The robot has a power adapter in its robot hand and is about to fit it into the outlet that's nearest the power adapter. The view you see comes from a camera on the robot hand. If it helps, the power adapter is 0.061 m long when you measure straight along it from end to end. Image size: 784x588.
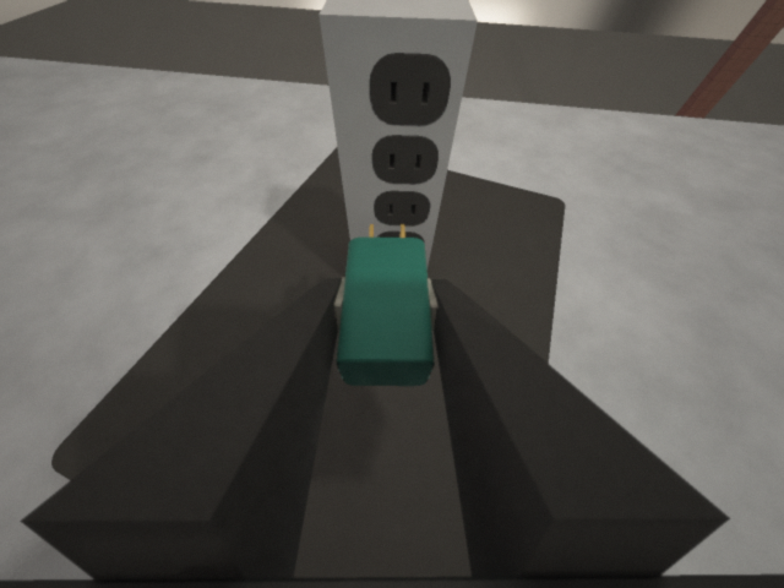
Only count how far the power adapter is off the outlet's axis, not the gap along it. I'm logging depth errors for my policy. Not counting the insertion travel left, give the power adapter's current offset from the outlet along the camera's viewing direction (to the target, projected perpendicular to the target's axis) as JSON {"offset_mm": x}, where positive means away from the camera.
{"offset_mm": 5.0}
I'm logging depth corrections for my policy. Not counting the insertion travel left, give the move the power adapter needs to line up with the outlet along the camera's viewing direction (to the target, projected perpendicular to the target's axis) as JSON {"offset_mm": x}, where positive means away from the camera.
{"offset_mm": -5.0}
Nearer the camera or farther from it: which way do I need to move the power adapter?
Nearer the camera.
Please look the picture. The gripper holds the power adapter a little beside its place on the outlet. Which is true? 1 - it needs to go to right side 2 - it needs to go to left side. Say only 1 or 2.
1
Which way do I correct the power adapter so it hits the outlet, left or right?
right
